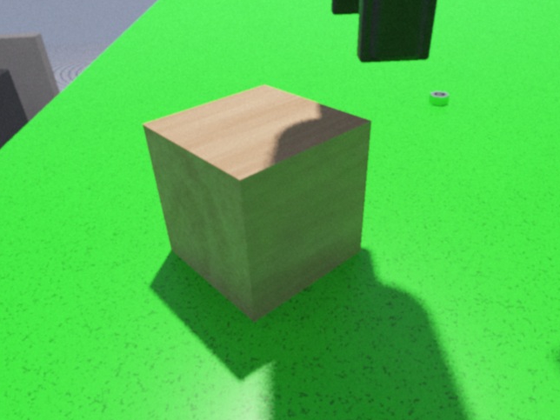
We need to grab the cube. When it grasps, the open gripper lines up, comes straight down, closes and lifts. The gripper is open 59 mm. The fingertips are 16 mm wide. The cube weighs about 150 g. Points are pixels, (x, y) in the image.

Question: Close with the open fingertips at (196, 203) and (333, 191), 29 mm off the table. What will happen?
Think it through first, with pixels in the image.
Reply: Way in: a finger hits the cube at (162, 136).
Answer: A finger hits the cube on the way in.
